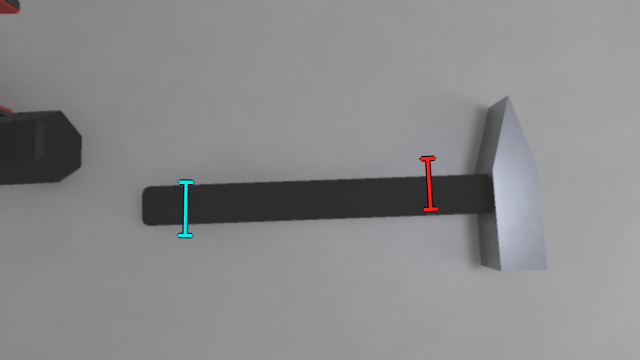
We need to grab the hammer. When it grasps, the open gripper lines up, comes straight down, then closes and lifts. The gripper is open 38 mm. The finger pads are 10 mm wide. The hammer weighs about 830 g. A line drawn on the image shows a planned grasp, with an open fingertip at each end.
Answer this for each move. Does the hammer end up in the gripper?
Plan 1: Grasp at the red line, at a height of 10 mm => No.
